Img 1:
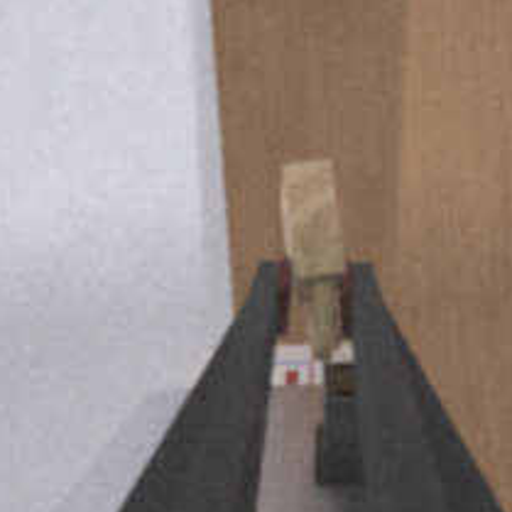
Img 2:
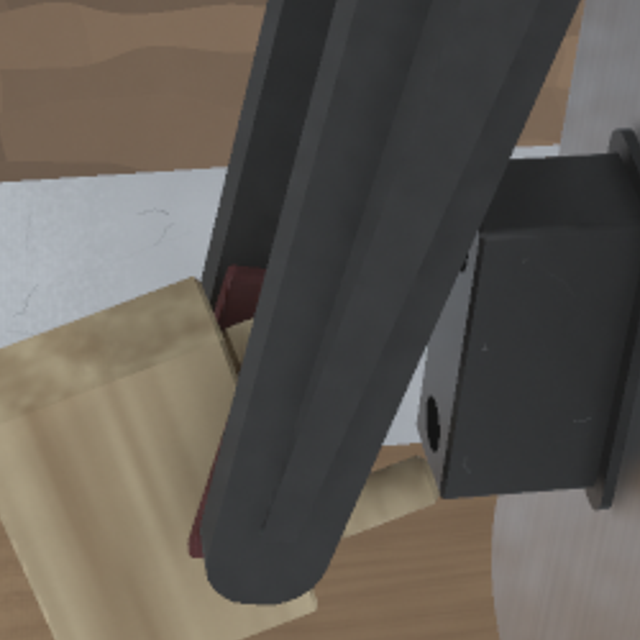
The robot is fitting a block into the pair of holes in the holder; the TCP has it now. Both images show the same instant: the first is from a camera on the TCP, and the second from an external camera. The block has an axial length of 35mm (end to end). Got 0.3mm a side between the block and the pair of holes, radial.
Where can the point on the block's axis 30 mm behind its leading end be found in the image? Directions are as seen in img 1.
(306, 210)

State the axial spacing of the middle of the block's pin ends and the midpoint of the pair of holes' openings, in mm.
4.1 mm

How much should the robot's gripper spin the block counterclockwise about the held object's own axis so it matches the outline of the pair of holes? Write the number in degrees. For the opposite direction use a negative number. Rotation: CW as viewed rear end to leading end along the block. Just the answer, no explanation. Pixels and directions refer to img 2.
-4.6

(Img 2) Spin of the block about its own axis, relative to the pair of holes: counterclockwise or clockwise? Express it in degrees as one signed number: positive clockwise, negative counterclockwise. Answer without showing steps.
-4.6

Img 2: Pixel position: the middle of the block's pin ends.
(406, 391)

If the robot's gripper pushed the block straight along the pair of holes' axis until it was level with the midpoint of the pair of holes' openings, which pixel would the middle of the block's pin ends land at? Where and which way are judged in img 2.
(453, 387)

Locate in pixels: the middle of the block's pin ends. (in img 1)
(326, 355)

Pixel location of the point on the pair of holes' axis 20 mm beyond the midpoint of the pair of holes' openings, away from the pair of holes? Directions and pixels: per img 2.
(214, 351)

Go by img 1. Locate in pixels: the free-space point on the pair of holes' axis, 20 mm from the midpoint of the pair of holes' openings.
(343, 276)

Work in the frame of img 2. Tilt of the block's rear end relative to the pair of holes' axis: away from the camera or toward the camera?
away

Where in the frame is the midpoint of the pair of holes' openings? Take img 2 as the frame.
(446, 335)

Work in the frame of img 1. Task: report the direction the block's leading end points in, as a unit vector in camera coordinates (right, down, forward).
[0.13, 0.97, -0.20]

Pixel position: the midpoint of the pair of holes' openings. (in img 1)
(347, 378)

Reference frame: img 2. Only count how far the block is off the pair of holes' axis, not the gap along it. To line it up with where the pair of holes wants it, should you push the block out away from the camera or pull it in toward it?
Push out

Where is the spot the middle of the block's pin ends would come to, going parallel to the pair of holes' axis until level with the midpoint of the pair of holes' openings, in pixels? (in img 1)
(327, 376)

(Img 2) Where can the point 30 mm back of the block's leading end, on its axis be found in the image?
(71, 518)

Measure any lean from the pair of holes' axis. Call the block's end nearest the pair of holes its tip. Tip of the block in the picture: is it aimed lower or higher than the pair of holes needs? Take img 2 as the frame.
higher
